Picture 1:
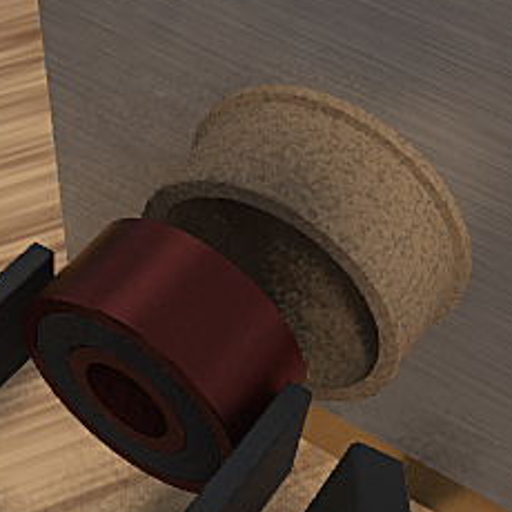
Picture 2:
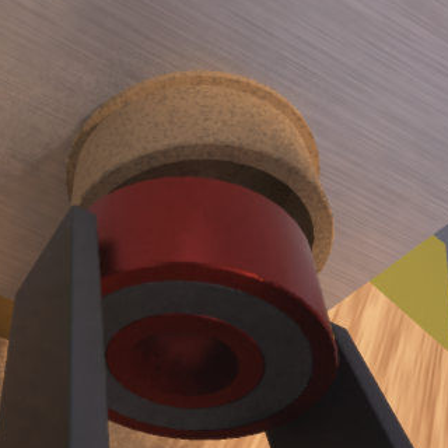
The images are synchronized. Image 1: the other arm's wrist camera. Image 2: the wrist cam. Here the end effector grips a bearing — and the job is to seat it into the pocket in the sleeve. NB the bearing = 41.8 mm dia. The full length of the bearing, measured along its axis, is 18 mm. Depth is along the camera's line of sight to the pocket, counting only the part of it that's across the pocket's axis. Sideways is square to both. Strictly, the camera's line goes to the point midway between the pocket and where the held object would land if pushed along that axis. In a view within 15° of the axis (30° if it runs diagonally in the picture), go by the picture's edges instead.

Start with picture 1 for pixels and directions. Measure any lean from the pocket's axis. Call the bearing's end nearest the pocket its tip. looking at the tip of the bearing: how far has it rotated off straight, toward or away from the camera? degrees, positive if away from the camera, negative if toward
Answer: -2°
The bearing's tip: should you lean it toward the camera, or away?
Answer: away
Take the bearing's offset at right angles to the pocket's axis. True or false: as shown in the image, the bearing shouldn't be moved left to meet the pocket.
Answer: True
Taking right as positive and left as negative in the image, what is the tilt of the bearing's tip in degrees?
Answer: 3°
